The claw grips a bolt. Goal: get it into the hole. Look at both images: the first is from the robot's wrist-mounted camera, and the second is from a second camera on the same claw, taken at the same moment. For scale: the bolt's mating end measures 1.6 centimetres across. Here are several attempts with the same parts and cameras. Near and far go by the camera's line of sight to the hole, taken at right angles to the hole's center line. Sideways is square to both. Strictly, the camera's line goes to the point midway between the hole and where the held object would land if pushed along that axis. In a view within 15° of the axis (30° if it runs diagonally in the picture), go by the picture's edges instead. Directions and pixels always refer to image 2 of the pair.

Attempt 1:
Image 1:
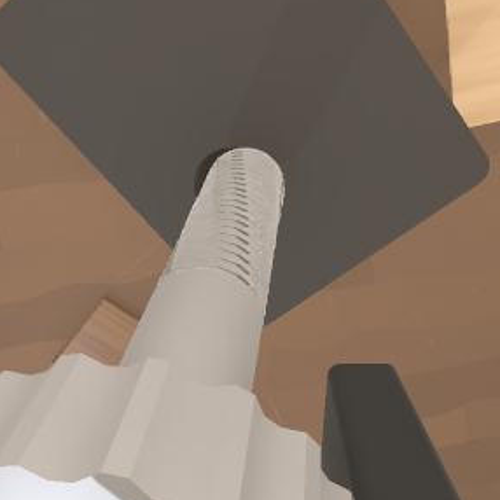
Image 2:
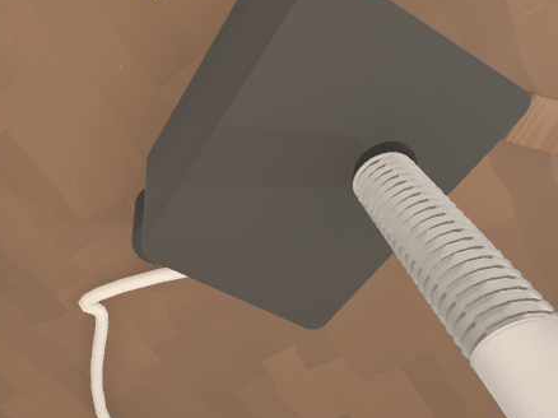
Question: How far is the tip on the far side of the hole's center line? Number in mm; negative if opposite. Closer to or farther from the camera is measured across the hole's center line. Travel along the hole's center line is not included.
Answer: -4.0
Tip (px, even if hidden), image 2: (382, 177)
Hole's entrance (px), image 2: (385, 170)
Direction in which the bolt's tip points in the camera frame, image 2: [-0.05, -0.58, 0.81]

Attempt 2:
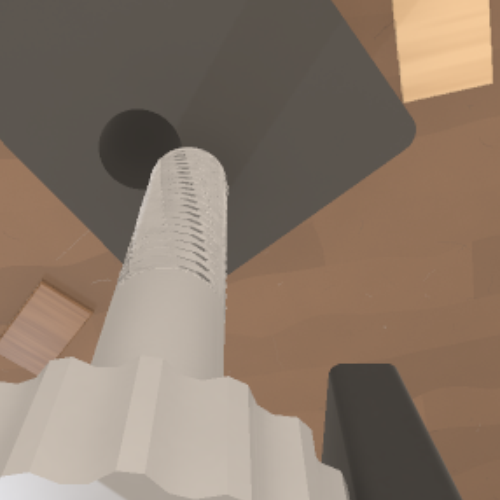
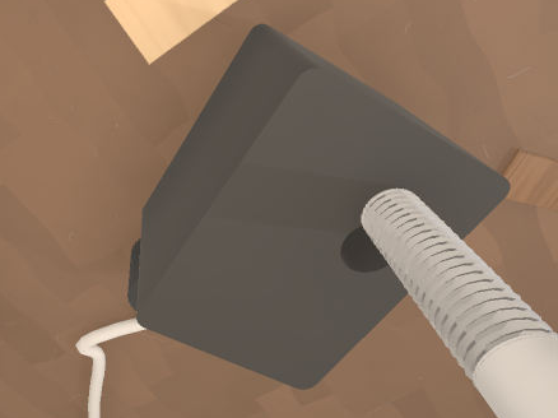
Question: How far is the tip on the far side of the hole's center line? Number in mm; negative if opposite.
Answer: -7.2
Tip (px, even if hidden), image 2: (389, 213)
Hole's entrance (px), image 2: (371, 248)
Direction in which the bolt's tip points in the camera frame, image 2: [0.00, -0.48, 0.88]

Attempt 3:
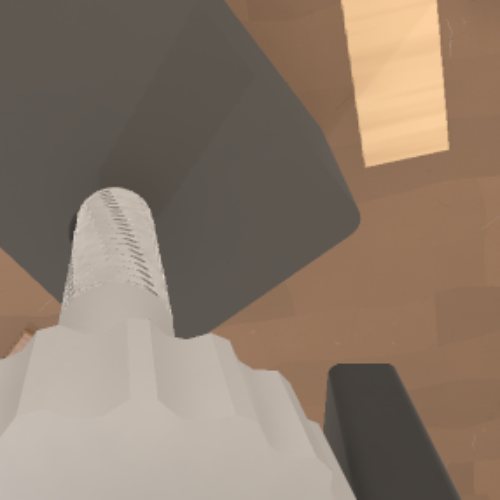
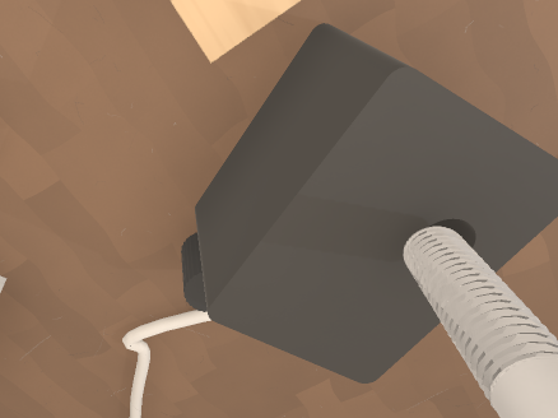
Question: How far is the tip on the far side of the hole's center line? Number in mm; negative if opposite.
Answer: -4.7
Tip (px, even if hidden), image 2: (432, 250)
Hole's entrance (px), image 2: (444, 244)
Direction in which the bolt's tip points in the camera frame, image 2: [0.17, -0.37, 0.91]

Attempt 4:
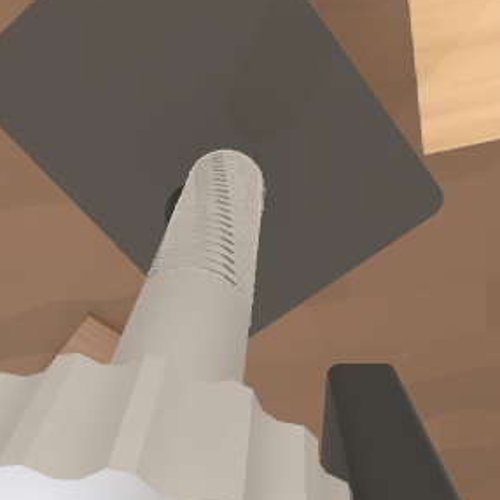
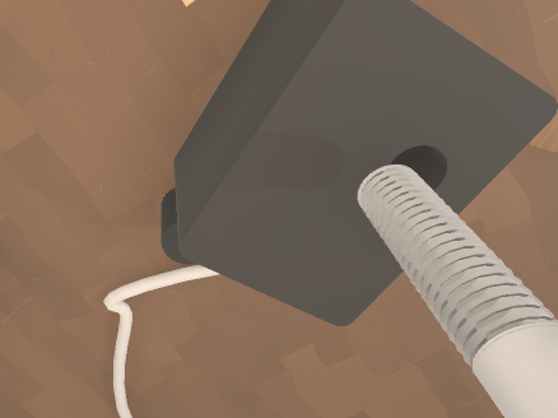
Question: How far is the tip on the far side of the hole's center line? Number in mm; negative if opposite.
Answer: -10.6
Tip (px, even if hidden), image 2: (386, 189)
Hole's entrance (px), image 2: (416, 173)
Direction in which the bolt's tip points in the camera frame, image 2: [-0.03, -0.55, 0.84]

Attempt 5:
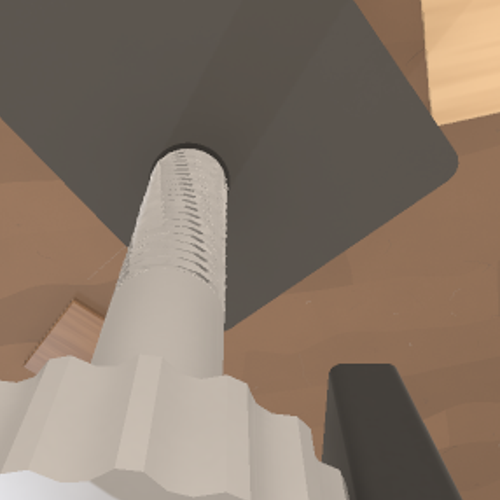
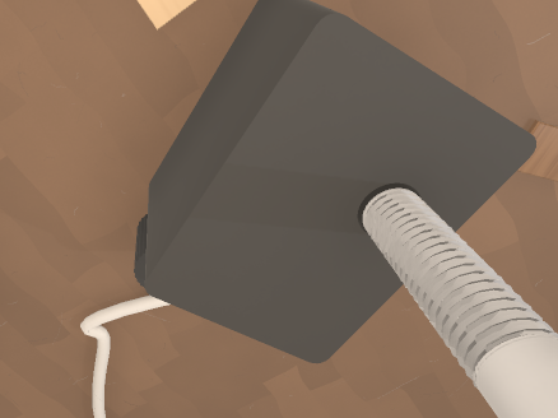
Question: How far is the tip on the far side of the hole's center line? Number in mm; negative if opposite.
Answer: 0.0
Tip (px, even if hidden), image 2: (391, 212)
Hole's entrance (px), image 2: (389, 211)
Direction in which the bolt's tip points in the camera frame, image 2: [0.00, -0.48, 0.88]
